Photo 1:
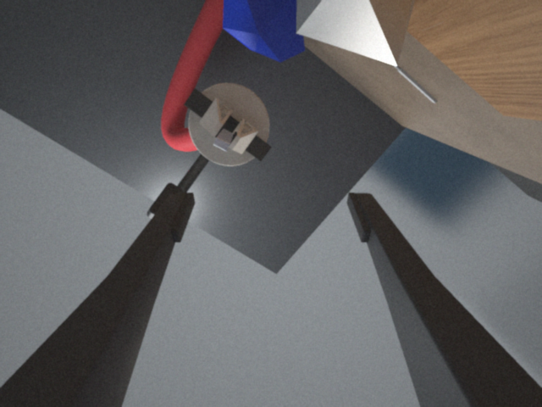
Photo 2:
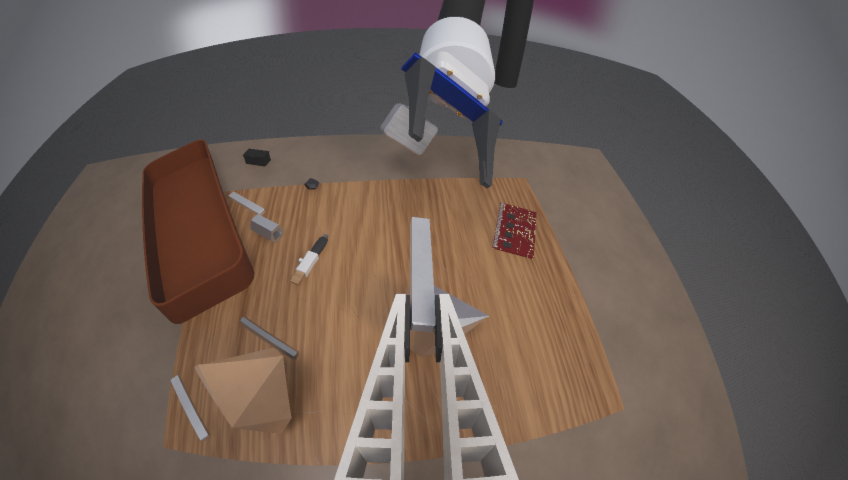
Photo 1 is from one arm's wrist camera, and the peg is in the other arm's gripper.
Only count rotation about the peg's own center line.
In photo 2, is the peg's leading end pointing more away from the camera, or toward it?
Away
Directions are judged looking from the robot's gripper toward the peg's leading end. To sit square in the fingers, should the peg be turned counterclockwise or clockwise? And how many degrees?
9° counterclockwise
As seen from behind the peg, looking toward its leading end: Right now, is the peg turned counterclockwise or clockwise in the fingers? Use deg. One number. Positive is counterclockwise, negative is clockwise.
-9
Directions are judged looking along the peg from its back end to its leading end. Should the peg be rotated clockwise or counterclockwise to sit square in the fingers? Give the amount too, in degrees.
9° counterclockwise
